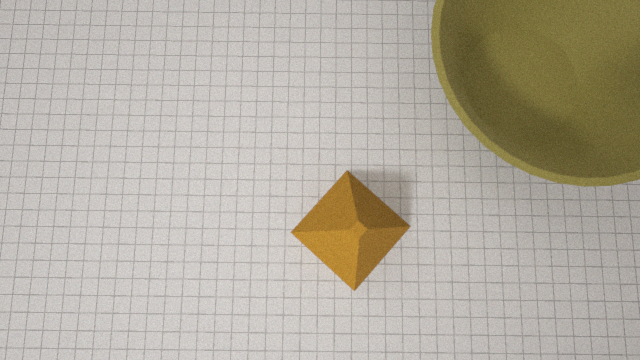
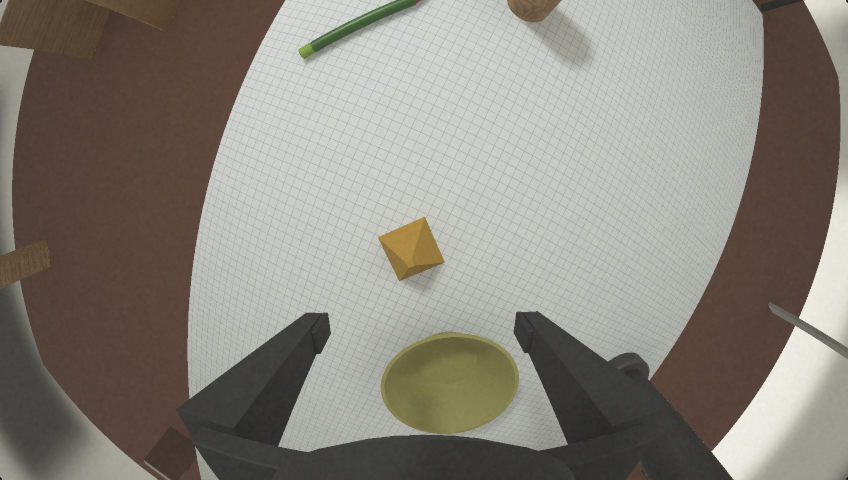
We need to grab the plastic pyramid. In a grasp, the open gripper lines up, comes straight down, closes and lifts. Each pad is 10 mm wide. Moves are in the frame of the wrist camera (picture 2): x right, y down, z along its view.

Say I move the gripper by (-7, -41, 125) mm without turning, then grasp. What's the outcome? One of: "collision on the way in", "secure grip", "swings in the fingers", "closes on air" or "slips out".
slips out
